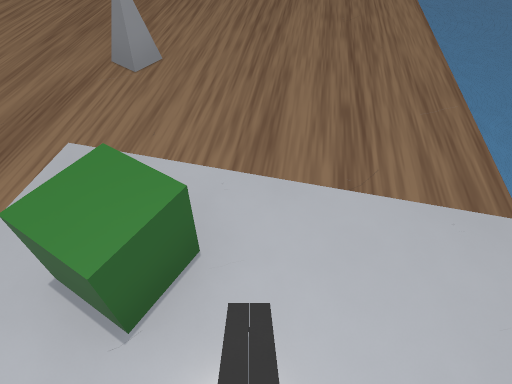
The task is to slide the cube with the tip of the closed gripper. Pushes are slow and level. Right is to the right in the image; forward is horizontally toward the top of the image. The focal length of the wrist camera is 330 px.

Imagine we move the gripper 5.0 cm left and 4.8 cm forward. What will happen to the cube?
It slides, and turns counterclockwise by about 25° (seen from above).

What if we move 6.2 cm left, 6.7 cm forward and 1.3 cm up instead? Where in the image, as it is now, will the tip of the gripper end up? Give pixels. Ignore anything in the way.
(135, 184)

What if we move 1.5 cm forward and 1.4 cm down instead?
(249, 300)

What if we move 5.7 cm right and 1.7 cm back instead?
(391, 363)

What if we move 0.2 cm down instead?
(249, 320)

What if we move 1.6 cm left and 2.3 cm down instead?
(216, 336)

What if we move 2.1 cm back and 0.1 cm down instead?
(248, 373)
